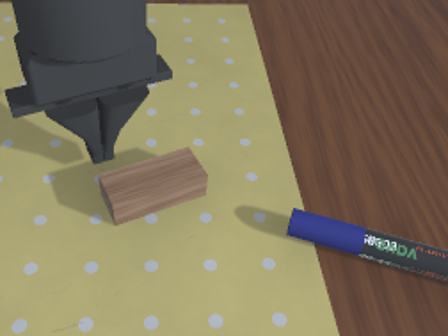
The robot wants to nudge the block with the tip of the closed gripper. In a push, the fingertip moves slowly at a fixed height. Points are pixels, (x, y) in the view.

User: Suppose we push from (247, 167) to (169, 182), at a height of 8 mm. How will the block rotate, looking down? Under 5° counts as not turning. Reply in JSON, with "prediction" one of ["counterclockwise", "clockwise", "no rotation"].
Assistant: {"prediction": "no rotation"}
